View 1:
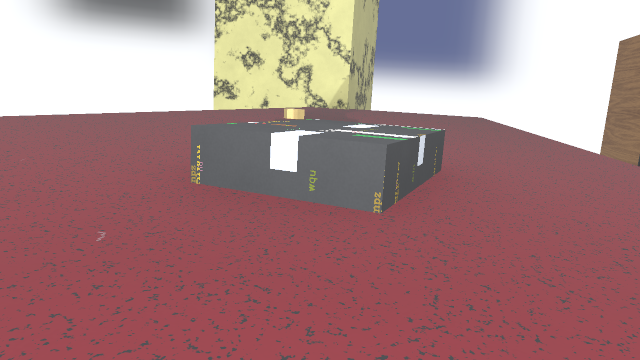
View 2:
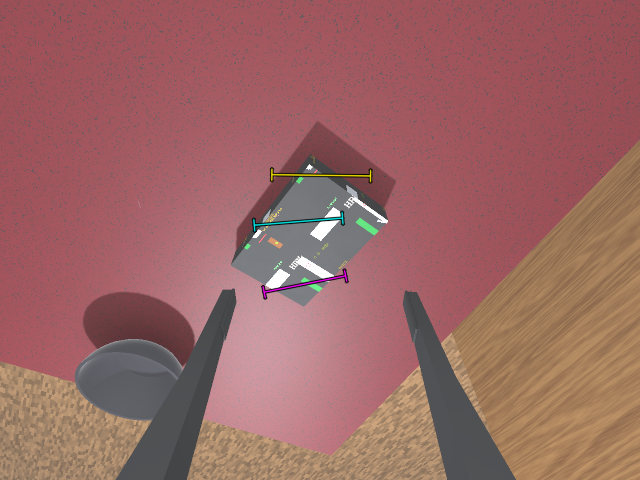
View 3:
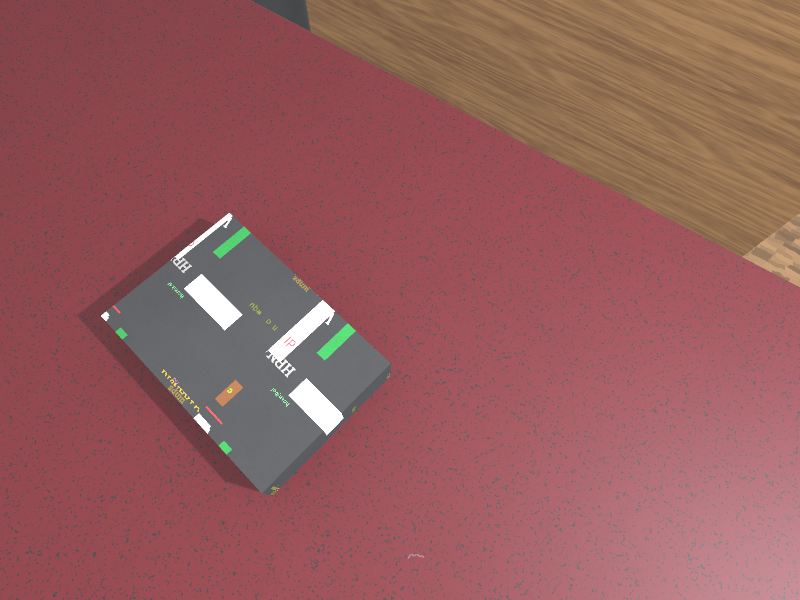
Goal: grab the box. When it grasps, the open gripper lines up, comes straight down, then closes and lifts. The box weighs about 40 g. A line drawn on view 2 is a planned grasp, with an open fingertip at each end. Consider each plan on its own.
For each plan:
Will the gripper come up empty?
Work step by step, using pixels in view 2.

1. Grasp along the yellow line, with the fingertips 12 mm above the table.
Open fingertips: (271, 174) and (370, 175)
Way in: clear.
The fingers overlap it by 9 mm from their tips.
They meet a corner or a slope.
That's too steep for friction to hold.
Answer: Yes

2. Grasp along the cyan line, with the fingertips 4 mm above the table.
Open fingertips: (254, 225) and (342, 218)
Way in: a finger hits the box at (344, 232).
Answer: Yes
